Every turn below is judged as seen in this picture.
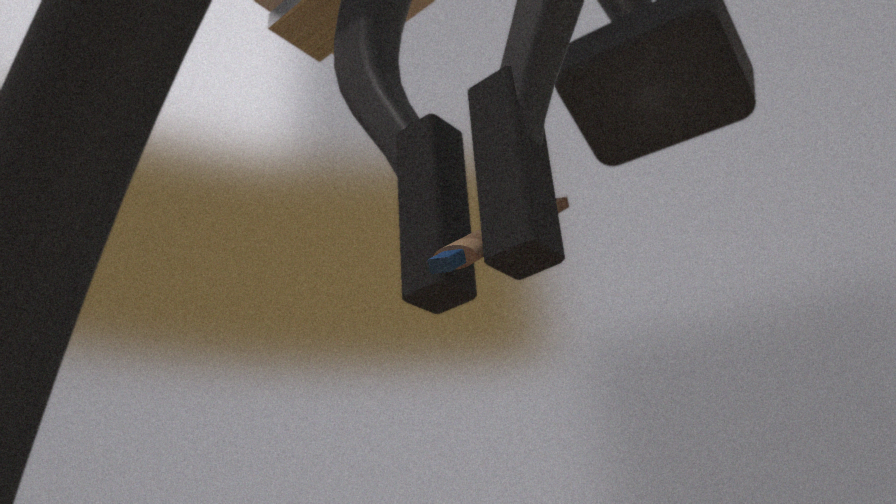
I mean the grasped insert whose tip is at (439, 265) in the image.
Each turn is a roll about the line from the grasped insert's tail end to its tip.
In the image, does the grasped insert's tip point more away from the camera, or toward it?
Toward
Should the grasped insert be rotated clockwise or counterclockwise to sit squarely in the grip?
Counterclockwise
